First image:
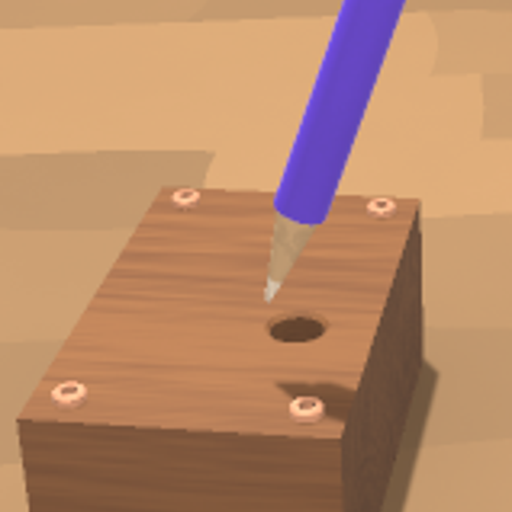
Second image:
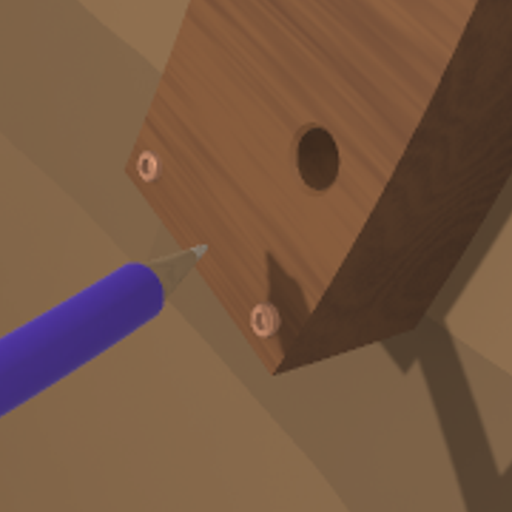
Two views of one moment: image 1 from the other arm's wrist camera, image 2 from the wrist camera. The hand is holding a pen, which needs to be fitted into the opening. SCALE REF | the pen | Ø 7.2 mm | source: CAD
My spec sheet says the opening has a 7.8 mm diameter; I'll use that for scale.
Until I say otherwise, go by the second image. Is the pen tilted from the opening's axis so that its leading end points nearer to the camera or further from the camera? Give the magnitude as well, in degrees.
further, 15°
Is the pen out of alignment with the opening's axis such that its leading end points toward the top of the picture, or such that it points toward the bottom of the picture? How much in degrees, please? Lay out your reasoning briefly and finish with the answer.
Leading end at (205, 246)
30 mm back along its center line: (56, 343)
If it were straight, that would be at (2, 283)
The difference has a component of 64.1 px toward the bottom of the picture
At about 8.92 px/mm, that's 64.1 / 8.92 = 7.2 mm
Its rear end leans asin(7.2 / 30) = 14° that way, so its leading end points toward the top of the picture
=> up, 14°
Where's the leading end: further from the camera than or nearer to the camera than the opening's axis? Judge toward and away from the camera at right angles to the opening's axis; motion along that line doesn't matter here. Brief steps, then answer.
The second image: leading end at (205, 246), opening at (313, 159)
The first image: leading end at (267, 300), opening at (297, 326)
Let g be the gap along the axis, d the offset away from the second image's camera, and s the offset downward in the second image
s ≈ 8.1 mm
In the second image it looks 15.1 mm out along the axis: 0.71 g + 0.71 d - 0.03 s = 15.1
In the first image it looks 3.8 mm out along the axis: 0.87 g - 0.28 d - 0.41 s = 3.8
Solving: g = 11.5 mm, d = 10.2 mm
=> further
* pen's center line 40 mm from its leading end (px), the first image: (359, 41)
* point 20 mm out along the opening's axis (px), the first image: (290, 202)
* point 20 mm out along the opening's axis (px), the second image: (194, 180)
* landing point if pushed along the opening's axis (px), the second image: (270, 233)
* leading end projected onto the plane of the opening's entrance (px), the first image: (272, 373)
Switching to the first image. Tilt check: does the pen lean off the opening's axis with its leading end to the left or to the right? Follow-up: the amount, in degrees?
left, 20°
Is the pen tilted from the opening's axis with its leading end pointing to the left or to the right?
left
